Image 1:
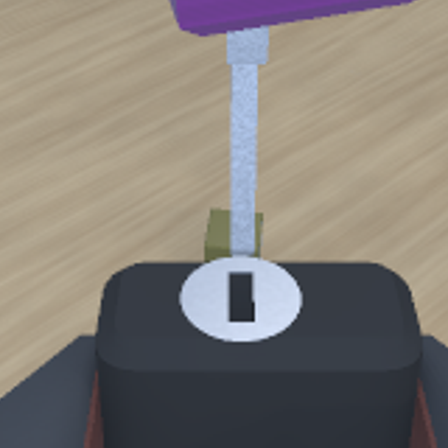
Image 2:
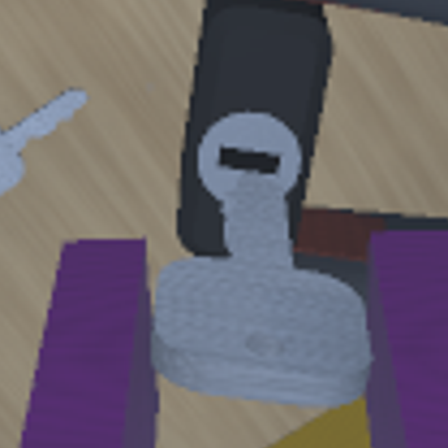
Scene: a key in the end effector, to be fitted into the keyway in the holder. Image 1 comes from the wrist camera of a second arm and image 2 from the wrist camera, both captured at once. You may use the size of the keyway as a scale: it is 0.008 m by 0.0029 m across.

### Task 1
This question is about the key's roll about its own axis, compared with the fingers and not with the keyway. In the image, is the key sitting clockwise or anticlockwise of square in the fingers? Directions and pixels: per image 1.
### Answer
clockwise
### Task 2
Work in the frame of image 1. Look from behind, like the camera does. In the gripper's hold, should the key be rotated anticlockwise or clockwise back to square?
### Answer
It should be rotated anticlockwise by 11 degrees.
